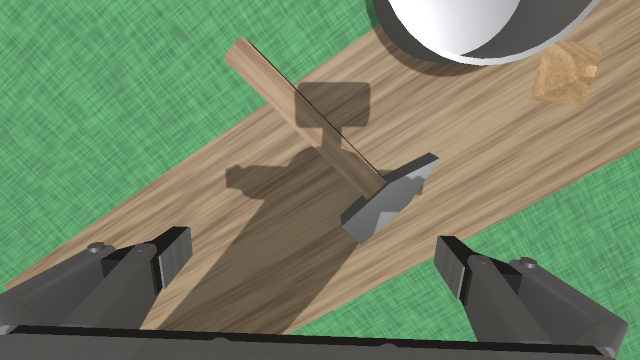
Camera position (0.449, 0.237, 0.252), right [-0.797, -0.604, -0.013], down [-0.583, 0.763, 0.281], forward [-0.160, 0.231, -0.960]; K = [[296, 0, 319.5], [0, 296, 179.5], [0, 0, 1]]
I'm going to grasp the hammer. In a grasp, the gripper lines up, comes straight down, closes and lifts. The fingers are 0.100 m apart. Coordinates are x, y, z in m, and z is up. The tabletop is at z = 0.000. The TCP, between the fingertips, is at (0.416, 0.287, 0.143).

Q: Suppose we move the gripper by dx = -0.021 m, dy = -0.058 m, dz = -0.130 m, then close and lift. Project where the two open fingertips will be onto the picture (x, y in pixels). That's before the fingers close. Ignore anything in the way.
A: (321, 125) and (446, 129)

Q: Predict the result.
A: A finger hits the hammer on the way in.

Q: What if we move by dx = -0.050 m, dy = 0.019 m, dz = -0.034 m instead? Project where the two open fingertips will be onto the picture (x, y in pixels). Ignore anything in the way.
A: (276, 285) and (454, 291)
